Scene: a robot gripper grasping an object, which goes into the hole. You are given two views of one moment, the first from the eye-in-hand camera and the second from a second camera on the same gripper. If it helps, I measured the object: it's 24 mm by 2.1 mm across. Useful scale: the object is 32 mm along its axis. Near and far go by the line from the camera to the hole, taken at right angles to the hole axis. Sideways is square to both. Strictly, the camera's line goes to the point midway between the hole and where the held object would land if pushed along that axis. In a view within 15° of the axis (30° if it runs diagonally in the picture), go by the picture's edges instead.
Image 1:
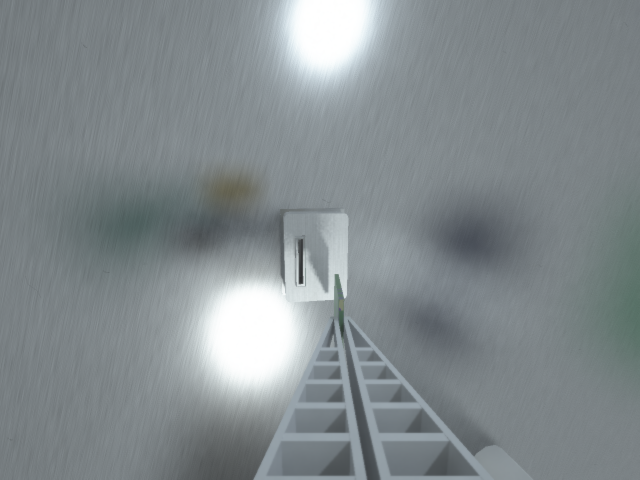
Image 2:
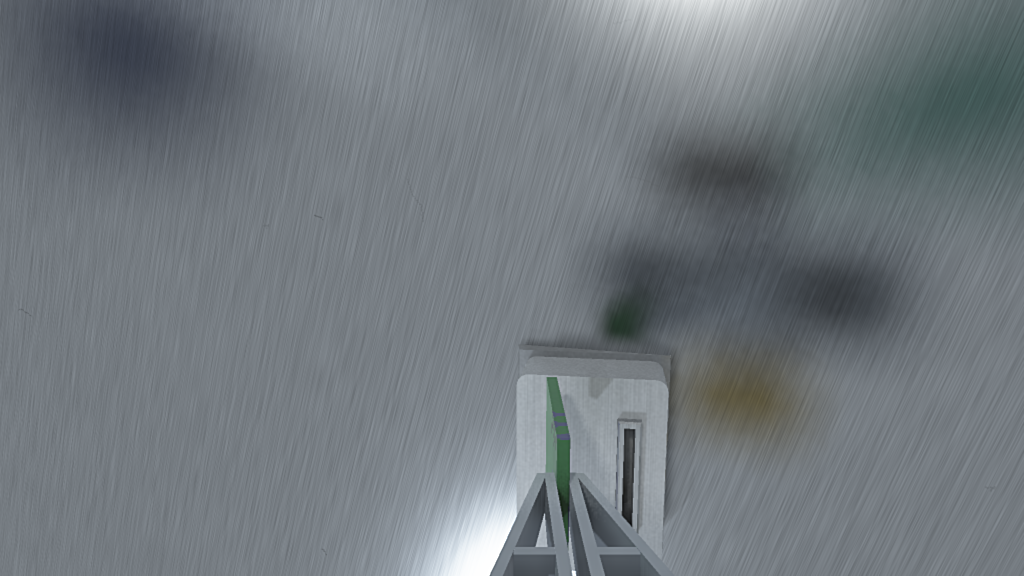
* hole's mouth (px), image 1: (300, 262)
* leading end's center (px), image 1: (336, 297)
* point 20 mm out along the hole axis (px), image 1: (304, 273)
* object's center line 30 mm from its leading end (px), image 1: (340, 326)
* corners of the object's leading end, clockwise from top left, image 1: (334, 274), (338, 274), (338, 319), (333, 319)
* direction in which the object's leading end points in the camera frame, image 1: [0.00, -0.17, 0.99]
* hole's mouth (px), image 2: (628, 479)
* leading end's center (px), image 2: (551, 432)
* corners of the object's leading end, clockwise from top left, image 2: (546, 376), (556, 376), (555, 486), (545, 486)
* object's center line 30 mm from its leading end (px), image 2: (561, 503)
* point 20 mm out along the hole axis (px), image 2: (630, 525)
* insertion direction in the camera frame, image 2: [0.15, -0.16, 0.97]
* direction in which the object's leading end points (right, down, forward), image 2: [0.00, -0.17, 0.99]
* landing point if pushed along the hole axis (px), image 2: (556, 410)
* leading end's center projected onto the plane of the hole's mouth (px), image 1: (331, 288)

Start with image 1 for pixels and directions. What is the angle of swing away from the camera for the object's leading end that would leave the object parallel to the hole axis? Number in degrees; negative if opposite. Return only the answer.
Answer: -4

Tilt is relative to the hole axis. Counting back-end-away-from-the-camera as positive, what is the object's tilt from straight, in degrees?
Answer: -4 degrees

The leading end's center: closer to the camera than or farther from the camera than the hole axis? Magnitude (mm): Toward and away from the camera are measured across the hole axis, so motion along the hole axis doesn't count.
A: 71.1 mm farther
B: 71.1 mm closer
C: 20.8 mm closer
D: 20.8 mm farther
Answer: D

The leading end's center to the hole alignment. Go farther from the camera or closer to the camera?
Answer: closer

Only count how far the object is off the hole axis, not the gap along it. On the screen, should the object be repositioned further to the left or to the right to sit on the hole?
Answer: It should be repositioned further to the left.

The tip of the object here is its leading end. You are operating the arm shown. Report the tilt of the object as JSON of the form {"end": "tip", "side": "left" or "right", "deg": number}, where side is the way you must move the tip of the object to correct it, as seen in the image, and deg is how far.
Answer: {"end": "tip", "side": "left", "deg": 8}

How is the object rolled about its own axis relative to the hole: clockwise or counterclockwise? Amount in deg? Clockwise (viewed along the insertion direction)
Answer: 0°
